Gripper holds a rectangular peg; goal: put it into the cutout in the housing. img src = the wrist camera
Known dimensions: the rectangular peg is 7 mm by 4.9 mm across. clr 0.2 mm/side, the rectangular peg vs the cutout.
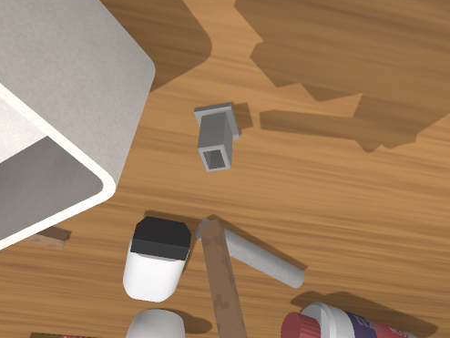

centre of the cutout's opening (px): [214, 159]
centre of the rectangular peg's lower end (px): [211, 226]
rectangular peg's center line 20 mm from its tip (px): [227, 306]
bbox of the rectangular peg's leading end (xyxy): [198, 218, 223, 234]
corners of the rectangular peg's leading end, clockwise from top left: [198, 224], [216, 218], [223, 228], [206, 234]
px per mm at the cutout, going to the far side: 2.4
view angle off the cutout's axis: 45°
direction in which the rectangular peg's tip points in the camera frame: [-0.24, -0.75, 0.62]
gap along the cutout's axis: 21.1 mm
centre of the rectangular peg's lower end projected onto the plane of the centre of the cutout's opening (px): [216, 168]
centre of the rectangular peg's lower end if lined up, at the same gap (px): [208, 217]
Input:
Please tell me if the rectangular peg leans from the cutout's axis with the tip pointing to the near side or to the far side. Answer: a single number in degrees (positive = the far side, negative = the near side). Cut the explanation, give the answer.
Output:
-10
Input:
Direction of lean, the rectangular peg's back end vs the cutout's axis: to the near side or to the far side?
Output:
far side
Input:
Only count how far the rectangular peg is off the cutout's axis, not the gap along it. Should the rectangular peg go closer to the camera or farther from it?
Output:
Closer
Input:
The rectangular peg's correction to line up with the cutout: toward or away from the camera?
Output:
Toward
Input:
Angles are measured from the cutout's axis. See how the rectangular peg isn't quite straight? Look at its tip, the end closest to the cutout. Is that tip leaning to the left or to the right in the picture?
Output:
Left
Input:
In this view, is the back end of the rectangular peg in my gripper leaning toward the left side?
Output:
No
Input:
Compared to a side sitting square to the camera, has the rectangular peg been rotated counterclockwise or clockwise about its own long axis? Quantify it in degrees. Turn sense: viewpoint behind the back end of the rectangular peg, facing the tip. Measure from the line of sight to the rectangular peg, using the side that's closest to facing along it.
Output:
counterclockwise, 11°
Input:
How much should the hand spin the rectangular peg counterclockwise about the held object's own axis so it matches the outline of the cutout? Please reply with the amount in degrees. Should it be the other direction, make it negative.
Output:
-2
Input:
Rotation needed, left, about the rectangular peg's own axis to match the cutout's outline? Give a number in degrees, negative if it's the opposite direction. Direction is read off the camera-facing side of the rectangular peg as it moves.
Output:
-2
